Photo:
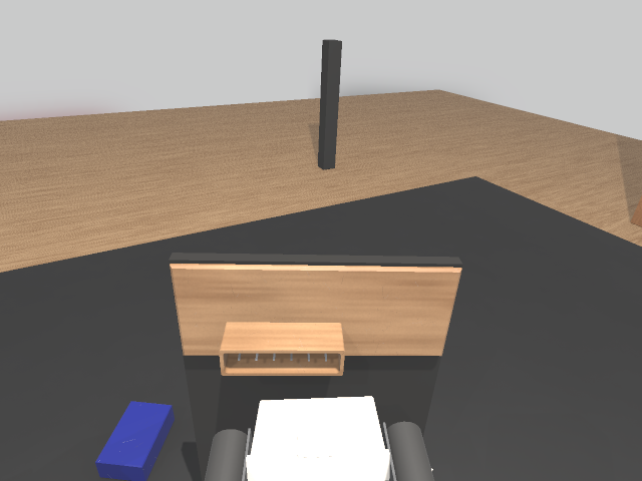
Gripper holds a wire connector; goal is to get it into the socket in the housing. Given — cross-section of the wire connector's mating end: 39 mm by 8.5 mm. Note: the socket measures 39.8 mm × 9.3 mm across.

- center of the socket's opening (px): x=282, y=363
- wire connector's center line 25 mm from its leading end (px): x=318, y=463
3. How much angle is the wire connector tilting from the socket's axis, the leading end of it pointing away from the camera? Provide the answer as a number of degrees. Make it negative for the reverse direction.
13
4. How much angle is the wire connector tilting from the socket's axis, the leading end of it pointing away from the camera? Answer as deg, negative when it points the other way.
13
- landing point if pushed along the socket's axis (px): x=316, y=392
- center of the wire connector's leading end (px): x=316, y=408
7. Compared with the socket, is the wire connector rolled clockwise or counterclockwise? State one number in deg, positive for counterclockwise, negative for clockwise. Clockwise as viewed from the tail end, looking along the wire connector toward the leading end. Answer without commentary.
3
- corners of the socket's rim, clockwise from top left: x=222, y=352, x=341, y=353, x=339, y=373, x=224, y=373
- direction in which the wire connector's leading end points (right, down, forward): [-0.02, -0.27, 0.96]
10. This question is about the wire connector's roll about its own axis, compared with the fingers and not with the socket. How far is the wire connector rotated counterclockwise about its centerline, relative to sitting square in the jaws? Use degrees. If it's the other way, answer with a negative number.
0
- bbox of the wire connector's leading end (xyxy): [259, 395, 373, 421]
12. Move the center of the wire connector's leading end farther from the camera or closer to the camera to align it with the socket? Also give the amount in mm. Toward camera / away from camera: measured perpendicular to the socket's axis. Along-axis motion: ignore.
closer, 14.3 mm
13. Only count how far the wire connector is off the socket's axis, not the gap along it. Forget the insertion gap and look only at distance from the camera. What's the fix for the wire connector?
Move it toward the camera.
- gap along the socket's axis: 7.0 mm
